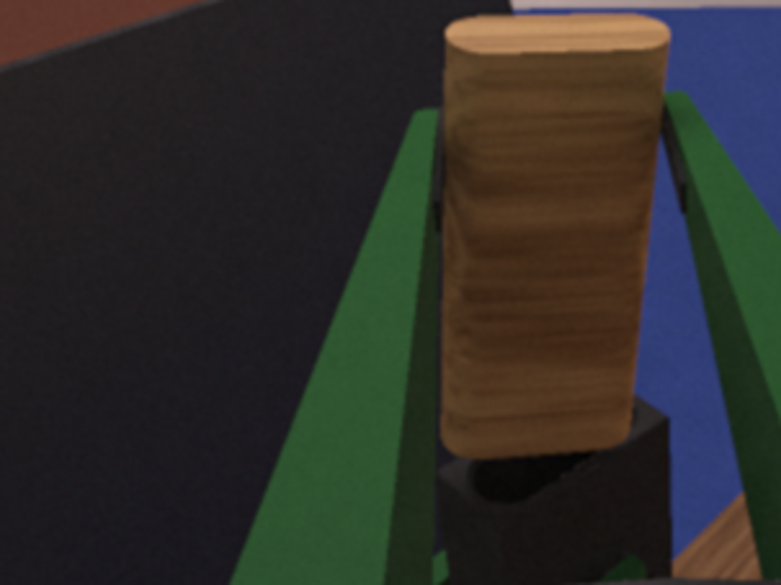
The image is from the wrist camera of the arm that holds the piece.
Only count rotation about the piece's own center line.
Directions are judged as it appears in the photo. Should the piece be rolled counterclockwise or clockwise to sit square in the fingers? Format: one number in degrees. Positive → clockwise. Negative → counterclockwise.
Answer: 7
